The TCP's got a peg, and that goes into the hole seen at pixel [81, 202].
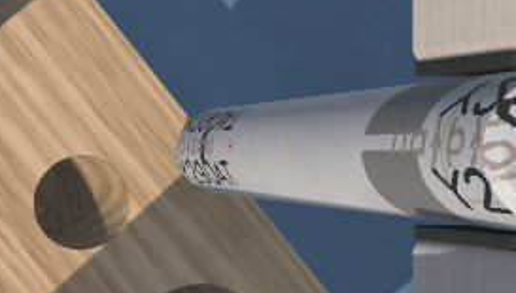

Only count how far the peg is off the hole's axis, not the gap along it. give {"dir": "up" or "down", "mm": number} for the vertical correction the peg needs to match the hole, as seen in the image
{"dir": "down", "mm": 19.2}
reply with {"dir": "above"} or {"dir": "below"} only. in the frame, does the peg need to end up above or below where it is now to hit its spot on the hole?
{"dir": "below"}
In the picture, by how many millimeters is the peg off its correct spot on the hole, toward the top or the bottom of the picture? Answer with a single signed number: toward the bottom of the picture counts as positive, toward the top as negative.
-19.2 mm
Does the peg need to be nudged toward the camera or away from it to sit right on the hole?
Toward it
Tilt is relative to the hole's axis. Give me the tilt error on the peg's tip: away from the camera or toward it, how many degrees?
Away from the camera, 12°
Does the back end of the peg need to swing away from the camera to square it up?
Yes
